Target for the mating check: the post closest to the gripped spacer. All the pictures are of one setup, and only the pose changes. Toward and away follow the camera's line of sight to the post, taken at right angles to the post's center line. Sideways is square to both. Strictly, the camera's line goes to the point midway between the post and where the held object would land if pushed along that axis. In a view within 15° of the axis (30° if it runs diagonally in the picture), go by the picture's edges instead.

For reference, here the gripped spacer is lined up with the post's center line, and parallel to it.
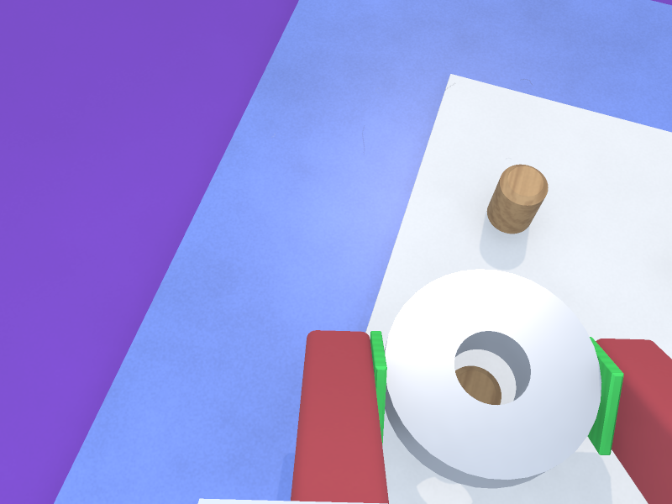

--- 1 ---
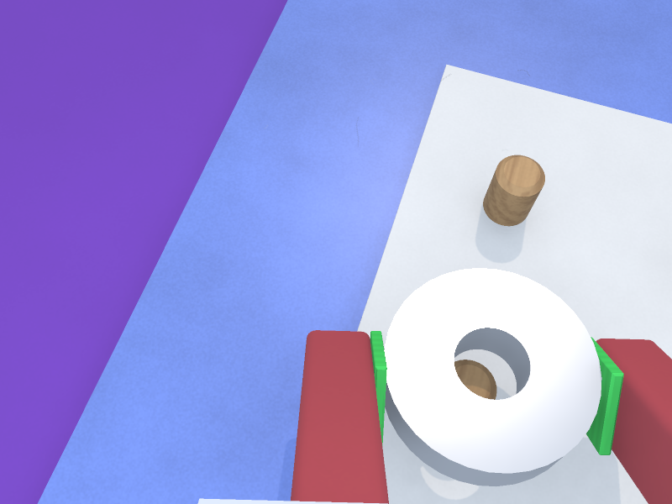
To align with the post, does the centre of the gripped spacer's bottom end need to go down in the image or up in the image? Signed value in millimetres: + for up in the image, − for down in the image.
0.0
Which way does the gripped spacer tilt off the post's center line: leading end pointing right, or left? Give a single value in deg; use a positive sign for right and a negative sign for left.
1
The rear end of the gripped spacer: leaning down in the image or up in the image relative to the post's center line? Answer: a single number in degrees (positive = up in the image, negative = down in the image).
4
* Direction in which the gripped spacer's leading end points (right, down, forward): [-0.01, 0.50, 0.86]
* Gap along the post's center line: 2.1 mm

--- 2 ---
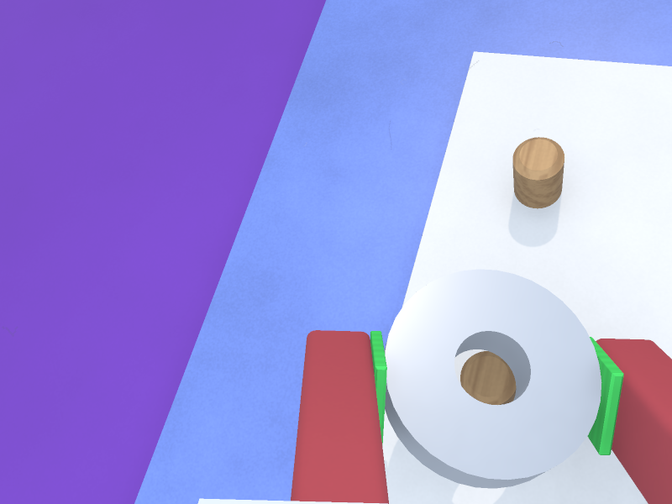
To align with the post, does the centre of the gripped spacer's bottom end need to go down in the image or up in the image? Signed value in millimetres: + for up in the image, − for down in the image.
3.0
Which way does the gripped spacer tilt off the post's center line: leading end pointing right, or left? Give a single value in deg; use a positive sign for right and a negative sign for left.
-15
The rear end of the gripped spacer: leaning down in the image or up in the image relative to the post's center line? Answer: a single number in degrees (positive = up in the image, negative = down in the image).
2
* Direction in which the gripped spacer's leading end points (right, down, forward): [-0.02, 0.45, 0.89]
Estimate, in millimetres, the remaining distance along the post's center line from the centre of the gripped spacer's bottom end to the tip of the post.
Unclear when looking along the axis: roughly 1 to 18 mm. A side view would settle it.

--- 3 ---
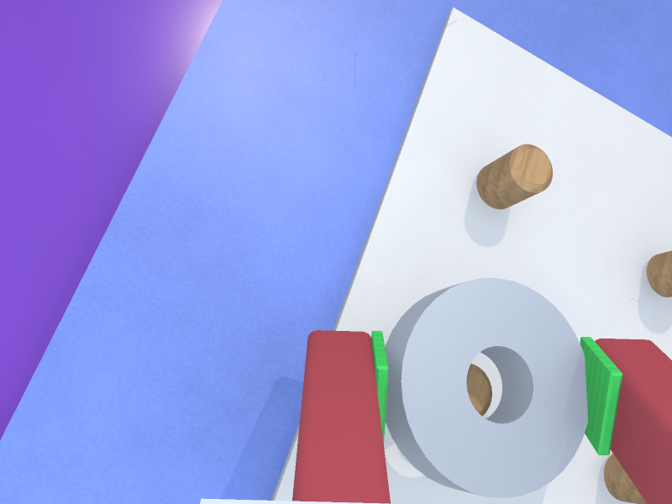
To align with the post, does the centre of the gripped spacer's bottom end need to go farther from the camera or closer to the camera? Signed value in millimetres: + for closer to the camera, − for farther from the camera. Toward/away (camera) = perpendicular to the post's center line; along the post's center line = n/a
-1.0
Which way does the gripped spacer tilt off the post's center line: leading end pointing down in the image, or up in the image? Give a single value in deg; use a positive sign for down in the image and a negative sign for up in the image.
0
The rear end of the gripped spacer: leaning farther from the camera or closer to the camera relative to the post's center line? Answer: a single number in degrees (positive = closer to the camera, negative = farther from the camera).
1
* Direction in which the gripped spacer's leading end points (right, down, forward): [-0.32, 0.20, 0.93]
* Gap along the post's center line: 1.9 mm

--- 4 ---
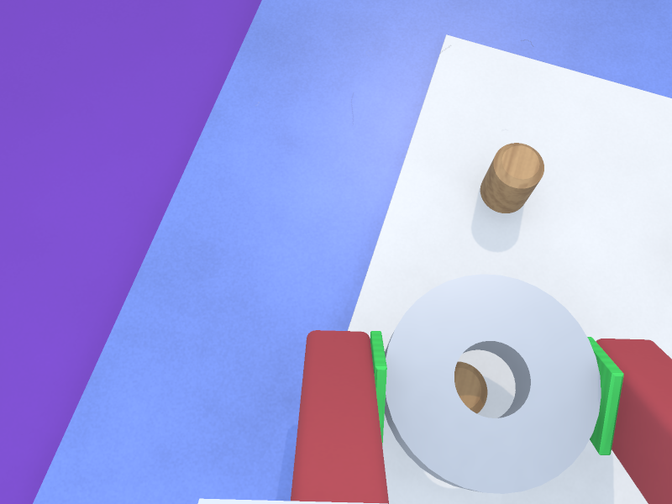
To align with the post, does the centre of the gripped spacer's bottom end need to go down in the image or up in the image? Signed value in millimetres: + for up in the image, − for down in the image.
-0.5
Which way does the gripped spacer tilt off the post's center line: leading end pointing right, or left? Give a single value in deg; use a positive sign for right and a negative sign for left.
0
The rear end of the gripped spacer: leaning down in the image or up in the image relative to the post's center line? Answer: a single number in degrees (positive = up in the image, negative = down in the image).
-3
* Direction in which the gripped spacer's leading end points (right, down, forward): [-0.01, 0.29, 0.96]
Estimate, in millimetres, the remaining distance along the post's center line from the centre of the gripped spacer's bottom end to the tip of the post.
Unclear when looking along the axis: roughly 0 to 14 mm. A side view would settle it.

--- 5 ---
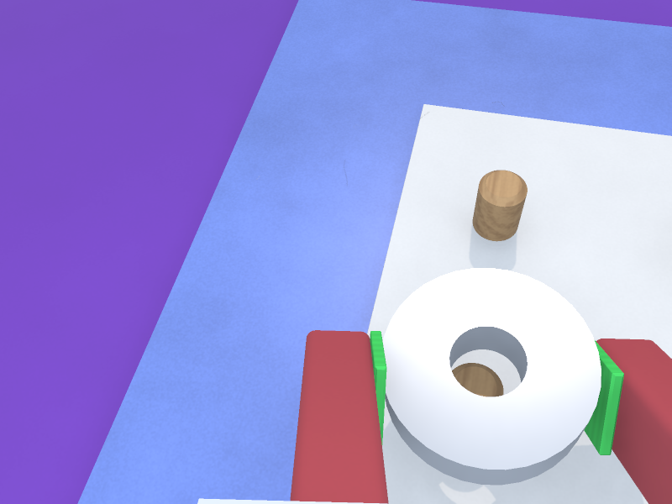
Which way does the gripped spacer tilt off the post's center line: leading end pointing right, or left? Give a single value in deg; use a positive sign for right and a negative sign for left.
2
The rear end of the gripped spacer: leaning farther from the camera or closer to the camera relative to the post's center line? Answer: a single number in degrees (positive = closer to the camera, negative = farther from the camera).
3
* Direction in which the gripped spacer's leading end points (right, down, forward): [0.12, 0.53, 0.84]
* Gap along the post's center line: 1.9 mm

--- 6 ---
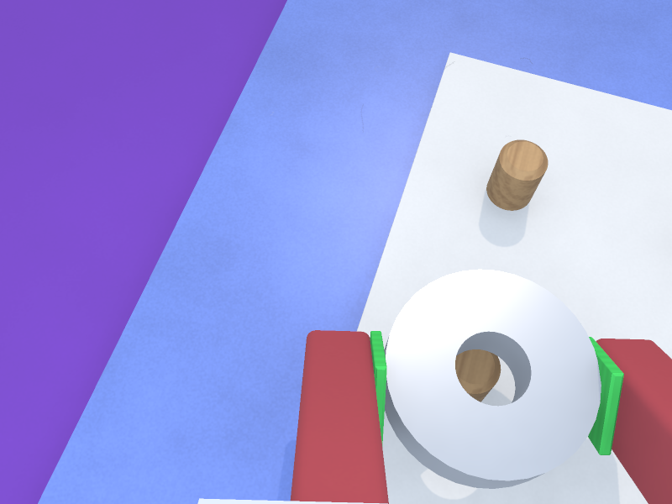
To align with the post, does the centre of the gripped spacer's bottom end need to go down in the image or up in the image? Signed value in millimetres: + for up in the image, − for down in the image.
5.1
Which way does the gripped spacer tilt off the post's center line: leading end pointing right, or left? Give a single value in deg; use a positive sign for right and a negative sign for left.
-1
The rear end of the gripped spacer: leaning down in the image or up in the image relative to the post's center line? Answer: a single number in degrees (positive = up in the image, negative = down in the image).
0
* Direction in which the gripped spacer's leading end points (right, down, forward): [-0.04, 0.44, 0.90]
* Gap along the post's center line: 2.3 mm

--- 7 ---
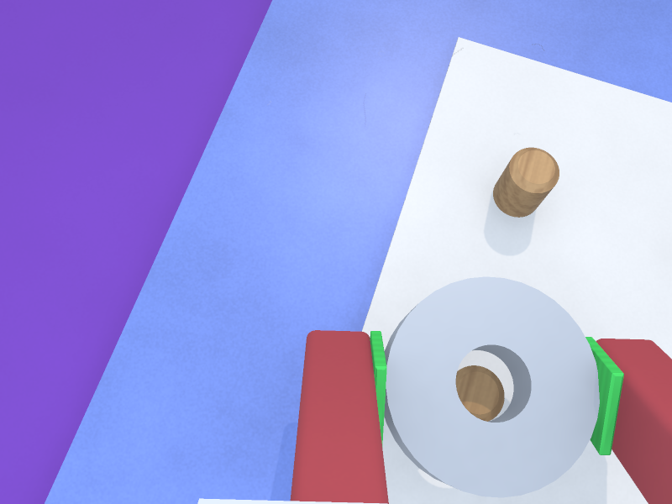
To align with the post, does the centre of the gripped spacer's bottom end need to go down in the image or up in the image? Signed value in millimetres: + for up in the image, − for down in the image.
-1.1
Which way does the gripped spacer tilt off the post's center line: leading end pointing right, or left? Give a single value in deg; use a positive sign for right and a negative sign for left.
0
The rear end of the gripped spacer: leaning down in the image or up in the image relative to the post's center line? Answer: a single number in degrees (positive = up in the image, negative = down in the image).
-6
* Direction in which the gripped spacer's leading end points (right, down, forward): [-0.06, 0.23, 0.97]
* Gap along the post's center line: 2.5 mm
